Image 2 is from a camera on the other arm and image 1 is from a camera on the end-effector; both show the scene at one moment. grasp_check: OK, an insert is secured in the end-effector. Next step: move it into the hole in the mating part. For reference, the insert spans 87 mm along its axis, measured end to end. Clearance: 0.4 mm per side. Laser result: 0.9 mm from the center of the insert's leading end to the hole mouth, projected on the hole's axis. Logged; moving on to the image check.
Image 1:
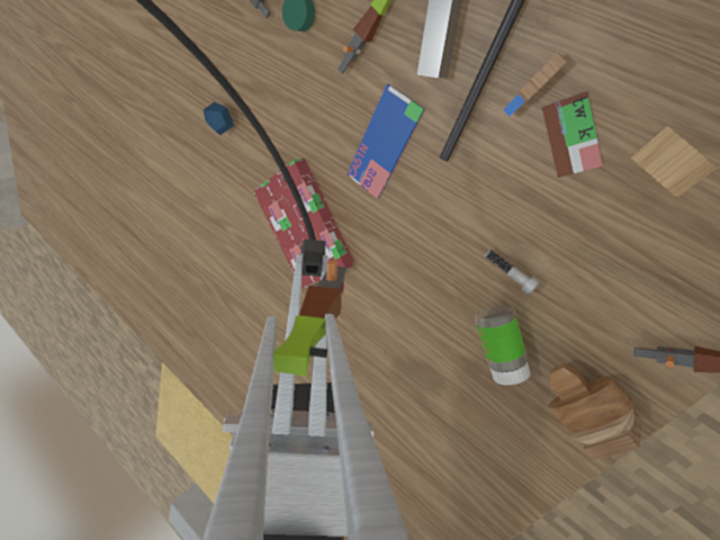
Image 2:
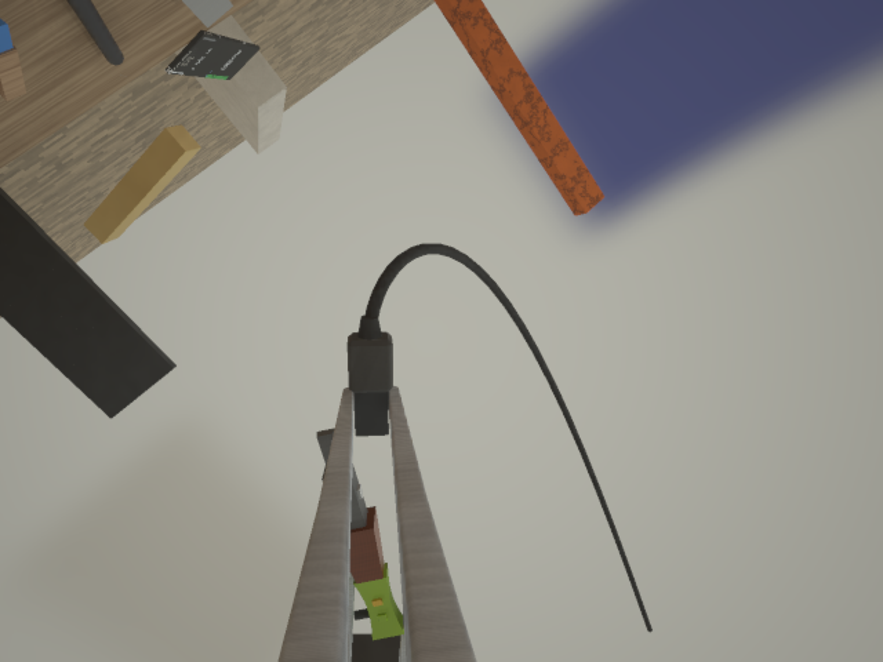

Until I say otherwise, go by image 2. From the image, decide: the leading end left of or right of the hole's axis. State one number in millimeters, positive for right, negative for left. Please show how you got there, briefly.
Leading end at (325, 432), hole at (371, 430)
Gap along the axis ≈ 0.9 mm
Pushed straight in, it lands at (324, 430)
Its miss has a component of 47.0 px left
Scale that way ≈ 3.13 px/mm
Offset = 47.0 / 3.13 = 15.0 mm
Answer: -15.0
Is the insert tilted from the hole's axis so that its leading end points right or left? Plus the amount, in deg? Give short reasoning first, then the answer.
Leading end at (325, 432)
50 mm back along its center line: (364, 552)
If it were straight, that would be at (331, 558)
The difference has a component of 32.5 px right
At about 2.86 px/mm, that's 32.5 / 2.86 = 11.4 mm
Its back end leans asin(11.4 / 50) = 13° that way, so its leading end points left
Answer: Left, 13°
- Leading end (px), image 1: (341, 269)
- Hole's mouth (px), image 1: (311, 269)
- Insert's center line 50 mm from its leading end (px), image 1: (316, 313)
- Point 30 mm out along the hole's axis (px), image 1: (309, 295)
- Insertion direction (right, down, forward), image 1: [-0.05, -0.41, 0.91]
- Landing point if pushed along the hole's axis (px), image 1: (341, 268)
